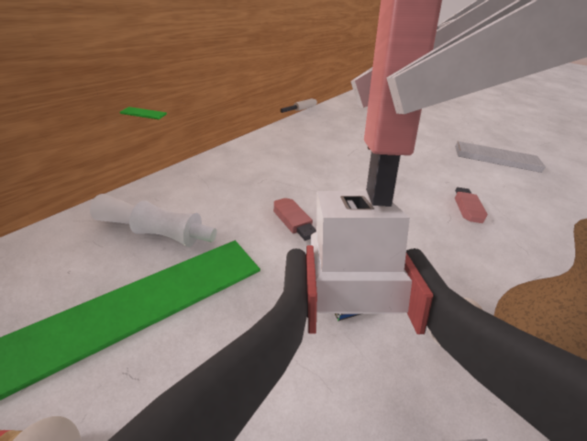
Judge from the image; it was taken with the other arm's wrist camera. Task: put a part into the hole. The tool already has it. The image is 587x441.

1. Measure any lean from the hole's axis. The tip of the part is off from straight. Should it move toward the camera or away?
toward
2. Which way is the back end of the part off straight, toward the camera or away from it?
Toward the camera, by 4°.
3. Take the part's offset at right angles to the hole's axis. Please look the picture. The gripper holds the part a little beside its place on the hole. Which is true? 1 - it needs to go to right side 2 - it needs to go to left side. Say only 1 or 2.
2
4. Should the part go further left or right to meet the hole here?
left
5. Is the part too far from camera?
No
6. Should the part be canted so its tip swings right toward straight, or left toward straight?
Right
